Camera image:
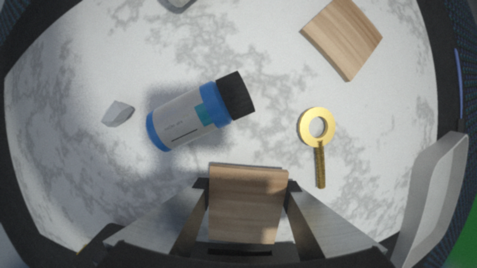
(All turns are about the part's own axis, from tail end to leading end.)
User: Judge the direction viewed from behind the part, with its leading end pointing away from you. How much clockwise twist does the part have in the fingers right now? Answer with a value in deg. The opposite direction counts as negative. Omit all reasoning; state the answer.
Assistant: 0.0

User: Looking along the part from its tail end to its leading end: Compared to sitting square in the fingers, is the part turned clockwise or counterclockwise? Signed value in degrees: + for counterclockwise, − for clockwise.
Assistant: 0.0
